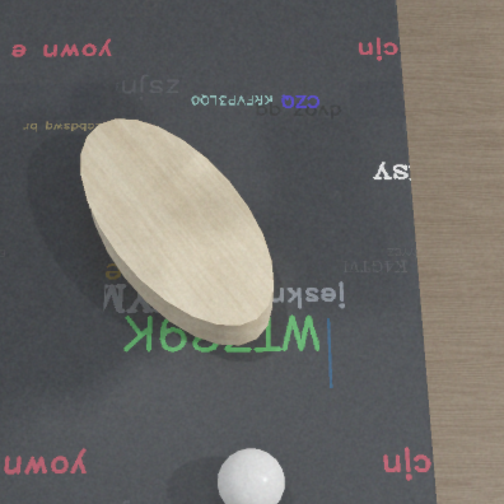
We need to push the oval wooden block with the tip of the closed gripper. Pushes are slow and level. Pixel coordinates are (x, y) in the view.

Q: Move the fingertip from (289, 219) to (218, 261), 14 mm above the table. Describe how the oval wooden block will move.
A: It slides, and turns clockwise by about 25° (seen from above).
